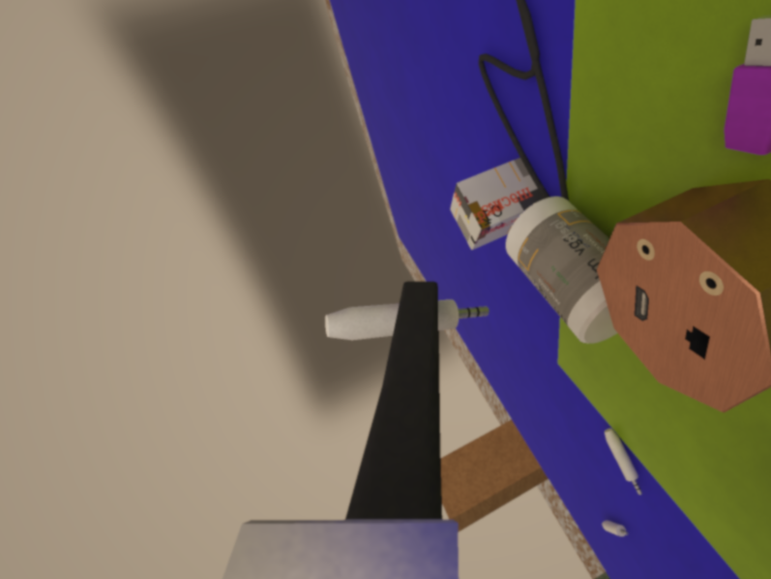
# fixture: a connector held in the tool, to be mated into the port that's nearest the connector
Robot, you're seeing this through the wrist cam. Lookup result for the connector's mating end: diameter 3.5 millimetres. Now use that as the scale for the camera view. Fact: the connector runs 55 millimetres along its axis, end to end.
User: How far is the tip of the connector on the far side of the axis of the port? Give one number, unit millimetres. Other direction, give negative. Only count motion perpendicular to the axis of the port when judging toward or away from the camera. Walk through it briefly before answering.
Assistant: Tip at (487, 310), port at (645, 249)
Gap along the axis ≈ 62.8 mm
Pushed straight in, it lands at (629, 242)
Its miss has a component of 11.2 px farther from the camera
Scale that way ≈ 1.73 px/mm
Offset = 11.2 / 1.73 = 6.5 mm
=> 6.5
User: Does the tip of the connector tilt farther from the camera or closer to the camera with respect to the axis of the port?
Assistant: farther
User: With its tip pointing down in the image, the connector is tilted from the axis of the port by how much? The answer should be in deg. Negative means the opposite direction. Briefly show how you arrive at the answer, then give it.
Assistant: Tip at (487, 310)
50 mm back along its center line: (345, 324)
If it were straight, that would be at (356, 373)
The difference has a component of 46.1 px up in the image
At about 3.14 px/mm, that's 46.1 / 3.14 = 14.7 mm
Its tail end leans asin(14.7 / 50) = 17° that way, so its tip points down in the image
=> 17
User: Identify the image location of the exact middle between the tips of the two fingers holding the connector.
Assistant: (422, 304)
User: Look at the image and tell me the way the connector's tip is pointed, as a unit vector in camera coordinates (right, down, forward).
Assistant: [0.90, -0.07, 0.43]
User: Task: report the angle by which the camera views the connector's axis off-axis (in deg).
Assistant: 60
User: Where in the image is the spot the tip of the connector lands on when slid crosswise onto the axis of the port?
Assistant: (498, 321)
